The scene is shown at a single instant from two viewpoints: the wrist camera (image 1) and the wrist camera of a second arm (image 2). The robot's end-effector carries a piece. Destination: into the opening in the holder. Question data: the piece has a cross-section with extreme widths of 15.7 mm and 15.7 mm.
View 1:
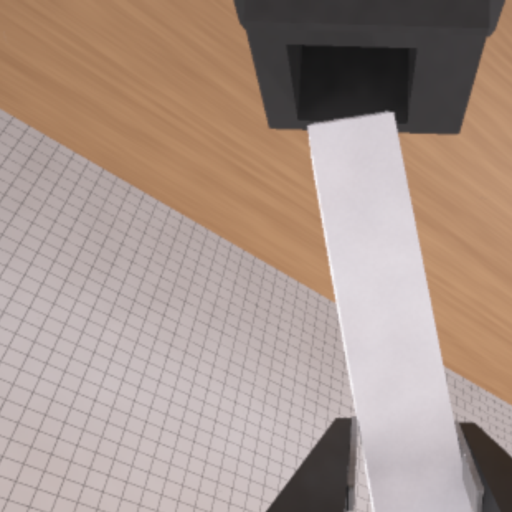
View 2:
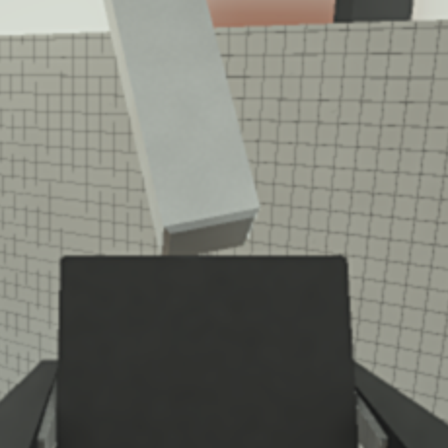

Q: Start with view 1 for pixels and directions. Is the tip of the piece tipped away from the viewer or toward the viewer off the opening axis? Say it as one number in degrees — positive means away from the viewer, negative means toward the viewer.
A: 0.0
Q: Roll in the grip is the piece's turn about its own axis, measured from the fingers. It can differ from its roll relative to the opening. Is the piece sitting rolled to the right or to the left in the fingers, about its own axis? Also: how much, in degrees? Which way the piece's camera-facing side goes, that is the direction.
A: 0.0 degrees
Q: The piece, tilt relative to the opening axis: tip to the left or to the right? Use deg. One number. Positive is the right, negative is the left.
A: -11.9
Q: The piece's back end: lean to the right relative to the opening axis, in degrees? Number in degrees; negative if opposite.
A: 11.9
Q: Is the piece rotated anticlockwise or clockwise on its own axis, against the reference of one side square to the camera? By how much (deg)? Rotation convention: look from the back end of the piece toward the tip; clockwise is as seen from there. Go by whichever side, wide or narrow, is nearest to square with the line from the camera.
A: 5.1 degrees clockwise
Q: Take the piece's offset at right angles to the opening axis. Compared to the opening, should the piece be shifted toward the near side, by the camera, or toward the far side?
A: Toward the near side, 2.9 mm.
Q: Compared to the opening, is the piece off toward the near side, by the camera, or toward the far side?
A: Toward the far side, 2.9 mm.
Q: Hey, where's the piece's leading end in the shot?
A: (350, 138)
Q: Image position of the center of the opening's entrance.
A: (352, 87)
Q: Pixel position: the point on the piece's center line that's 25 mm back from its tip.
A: (372, 261)
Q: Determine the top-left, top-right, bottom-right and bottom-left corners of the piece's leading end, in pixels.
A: (312, 123), (386, 111), (383, 151), (317, 162)
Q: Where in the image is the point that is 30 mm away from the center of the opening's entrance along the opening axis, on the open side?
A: (346, 238)
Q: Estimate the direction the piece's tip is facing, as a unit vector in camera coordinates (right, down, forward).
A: [-0.17, -0.97, 0.14]
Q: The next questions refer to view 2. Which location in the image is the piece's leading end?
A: (209, 239)
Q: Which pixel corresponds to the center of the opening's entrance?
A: (211, 284)
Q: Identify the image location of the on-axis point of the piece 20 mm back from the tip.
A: (183, 132)
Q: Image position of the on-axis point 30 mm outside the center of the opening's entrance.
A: (207, 114)
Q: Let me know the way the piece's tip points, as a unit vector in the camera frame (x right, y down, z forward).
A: [0.21, 0.95, -0.22]
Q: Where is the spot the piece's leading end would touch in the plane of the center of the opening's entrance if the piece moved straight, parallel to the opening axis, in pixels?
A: (210, 289)
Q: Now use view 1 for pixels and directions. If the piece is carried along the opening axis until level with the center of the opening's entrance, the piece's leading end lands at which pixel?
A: (351, 97)
